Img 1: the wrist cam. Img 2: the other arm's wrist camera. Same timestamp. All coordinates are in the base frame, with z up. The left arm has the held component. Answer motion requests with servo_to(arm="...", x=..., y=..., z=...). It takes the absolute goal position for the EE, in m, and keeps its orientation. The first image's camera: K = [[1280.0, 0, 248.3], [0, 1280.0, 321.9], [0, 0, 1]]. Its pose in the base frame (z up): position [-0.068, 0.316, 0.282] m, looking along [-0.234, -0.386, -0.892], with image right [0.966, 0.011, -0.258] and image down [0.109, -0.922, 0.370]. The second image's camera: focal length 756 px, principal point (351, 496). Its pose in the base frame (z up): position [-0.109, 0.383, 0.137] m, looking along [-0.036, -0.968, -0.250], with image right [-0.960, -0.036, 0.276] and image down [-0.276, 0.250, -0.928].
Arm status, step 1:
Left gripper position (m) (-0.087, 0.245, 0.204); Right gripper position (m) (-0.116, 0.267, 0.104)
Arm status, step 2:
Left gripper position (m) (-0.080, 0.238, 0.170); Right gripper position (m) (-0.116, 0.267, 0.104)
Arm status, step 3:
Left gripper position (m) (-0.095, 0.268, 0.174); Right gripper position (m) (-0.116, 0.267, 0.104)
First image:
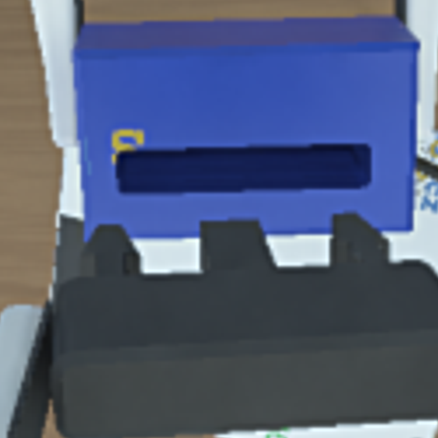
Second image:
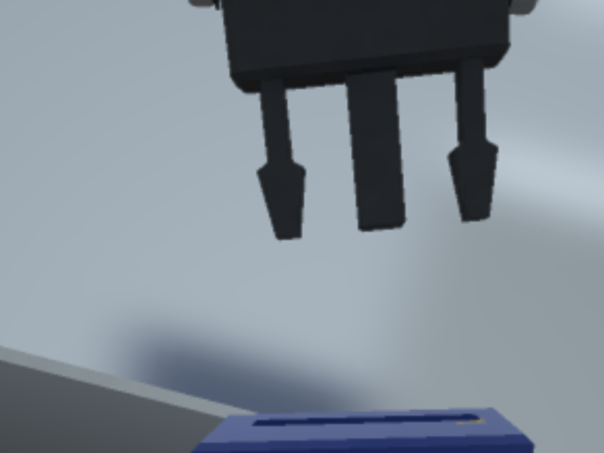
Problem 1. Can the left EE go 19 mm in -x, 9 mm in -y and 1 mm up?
servo_to(arm="left", x=-0.114, y=0.259, z=0.175)
